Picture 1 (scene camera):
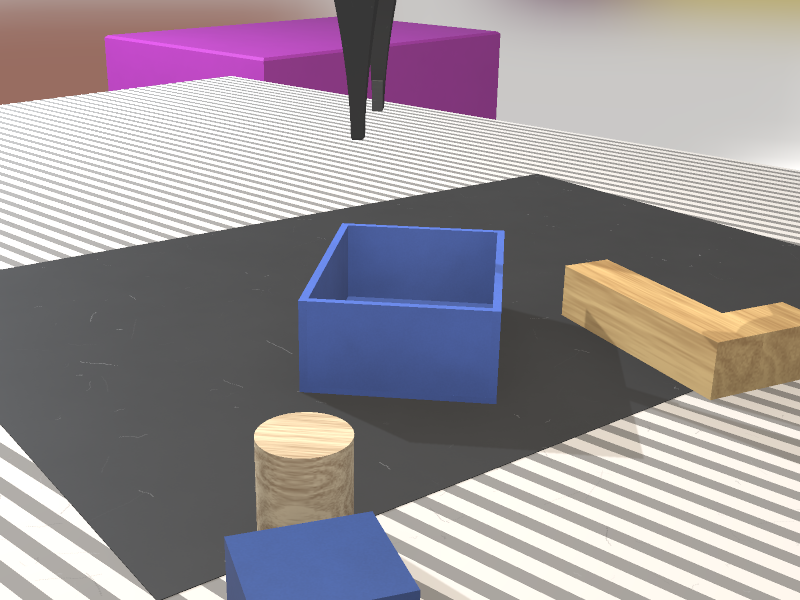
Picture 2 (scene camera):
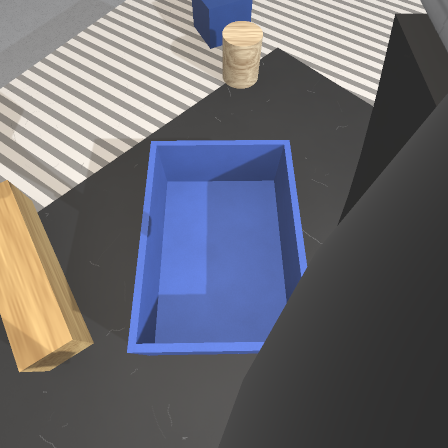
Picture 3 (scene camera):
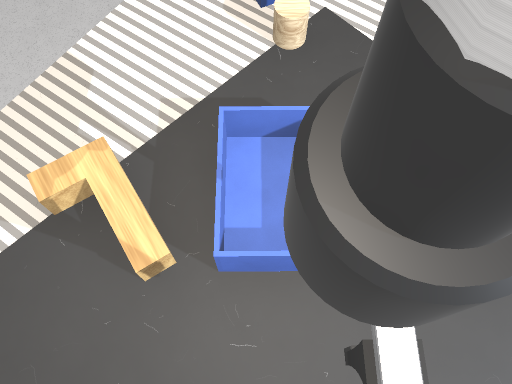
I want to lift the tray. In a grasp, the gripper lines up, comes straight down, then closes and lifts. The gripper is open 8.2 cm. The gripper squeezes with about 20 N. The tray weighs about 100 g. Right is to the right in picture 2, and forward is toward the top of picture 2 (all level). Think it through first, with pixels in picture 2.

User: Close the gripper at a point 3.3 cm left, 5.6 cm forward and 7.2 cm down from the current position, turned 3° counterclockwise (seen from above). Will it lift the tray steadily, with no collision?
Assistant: Open fingertips: [222, 233] and [233, 375]
Their height above the table: 2.8 cm
Way in: clear.
The fingers overlap it by 1.8 cm from their tips.
Width at the pads: 0.3 cm
Once gripped, the pads press on it head-on.
Weight: about 100 g
Center of mass: [221, 246], 6.5 cm horizontally from the middle of where it's gripped
The pads can hold that.
Answer: Yes
